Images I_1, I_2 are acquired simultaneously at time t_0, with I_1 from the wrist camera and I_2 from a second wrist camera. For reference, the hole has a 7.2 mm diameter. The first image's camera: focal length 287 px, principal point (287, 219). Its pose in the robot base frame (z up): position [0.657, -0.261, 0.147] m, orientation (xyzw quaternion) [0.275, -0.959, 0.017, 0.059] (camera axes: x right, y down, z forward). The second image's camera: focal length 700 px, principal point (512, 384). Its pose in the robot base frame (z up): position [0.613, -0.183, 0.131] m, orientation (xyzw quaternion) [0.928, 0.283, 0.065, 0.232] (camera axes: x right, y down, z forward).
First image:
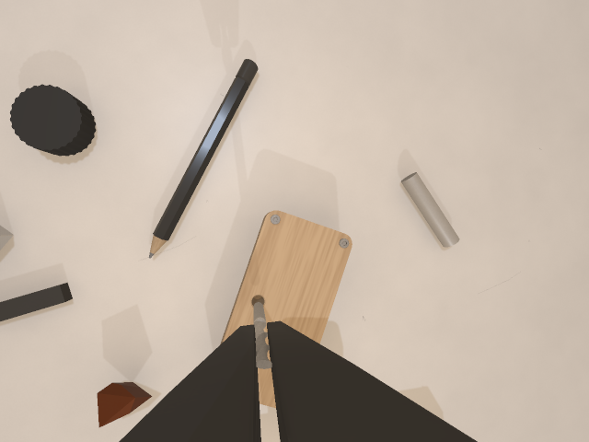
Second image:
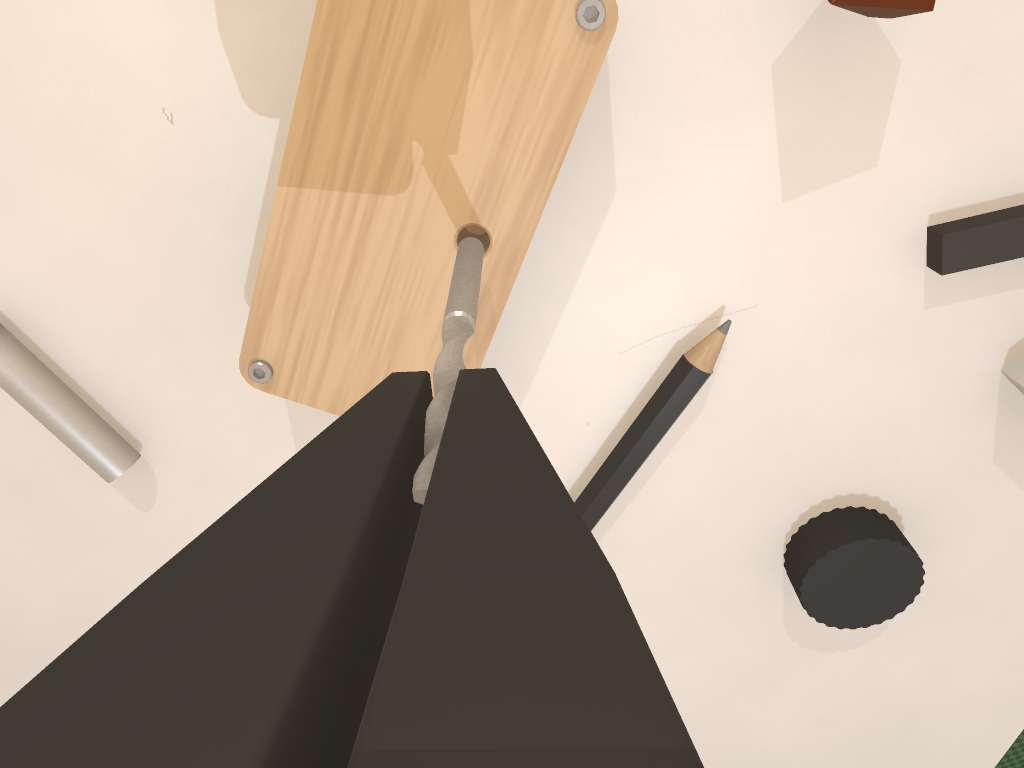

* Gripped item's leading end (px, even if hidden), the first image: (258, 307)
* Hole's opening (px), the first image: (258, 301)
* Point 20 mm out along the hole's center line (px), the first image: (259, 313)
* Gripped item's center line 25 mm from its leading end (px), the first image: (259, 318)
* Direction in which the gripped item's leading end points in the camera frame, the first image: [-0.12, 0.09, 0.99]
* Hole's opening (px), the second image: (473, 242)
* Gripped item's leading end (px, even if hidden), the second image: (471, 248)
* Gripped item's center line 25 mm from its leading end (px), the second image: (462, 303)
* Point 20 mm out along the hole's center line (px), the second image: (466, 273)
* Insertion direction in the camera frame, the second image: [0.01, -0.47, 0.88]
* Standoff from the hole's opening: 7.1 mm
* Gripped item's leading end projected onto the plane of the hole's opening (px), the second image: (473, 238)
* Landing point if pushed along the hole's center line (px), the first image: (258, 303)
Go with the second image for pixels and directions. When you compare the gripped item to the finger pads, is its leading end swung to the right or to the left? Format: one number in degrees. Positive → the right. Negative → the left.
0
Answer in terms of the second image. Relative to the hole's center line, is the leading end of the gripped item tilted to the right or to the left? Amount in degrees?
1 degree left
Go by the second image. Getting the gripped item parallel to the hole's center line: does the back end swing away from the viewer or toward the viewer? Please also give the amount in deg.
5 degrees toward
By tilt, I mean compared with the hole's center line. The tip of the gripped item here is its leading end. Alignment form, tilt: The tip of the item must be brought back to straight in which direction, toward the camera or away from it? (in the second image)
The tip must be brought back 5° away from the camera.
